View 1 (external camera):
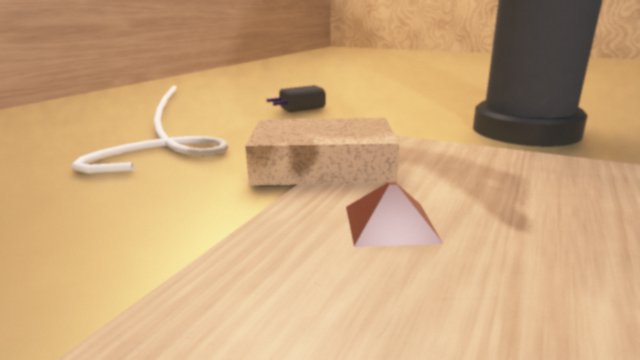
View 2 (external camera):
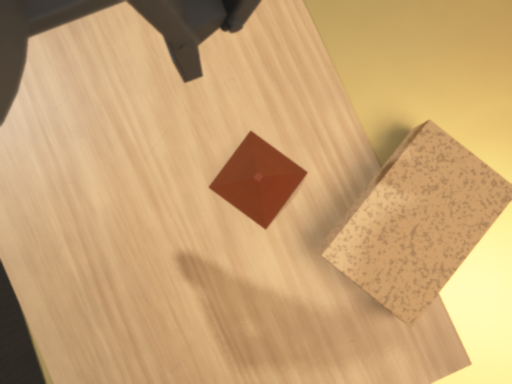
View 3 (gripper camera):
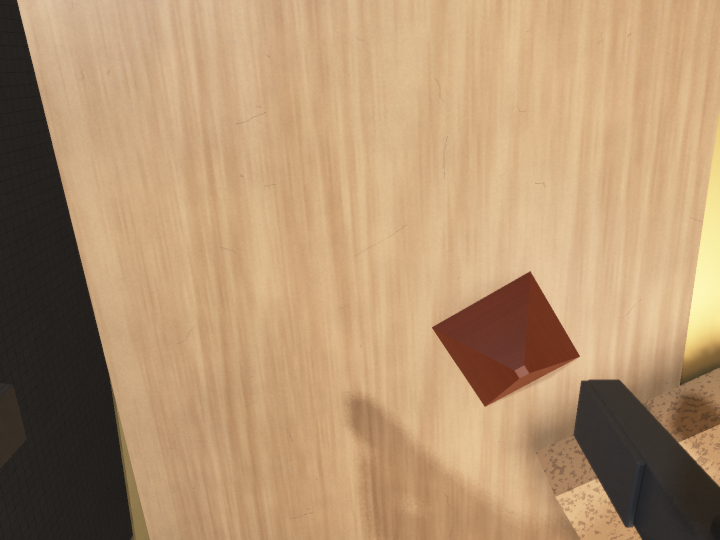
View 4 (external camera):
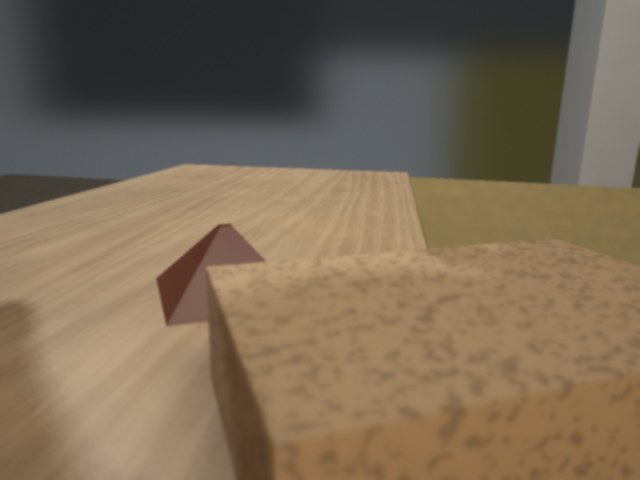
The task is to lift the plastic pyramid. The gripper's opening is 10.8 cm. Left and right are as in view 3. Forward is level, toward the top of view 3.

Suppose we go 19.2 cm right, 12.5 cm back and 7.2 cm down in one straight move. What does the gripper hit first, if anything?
Nothing
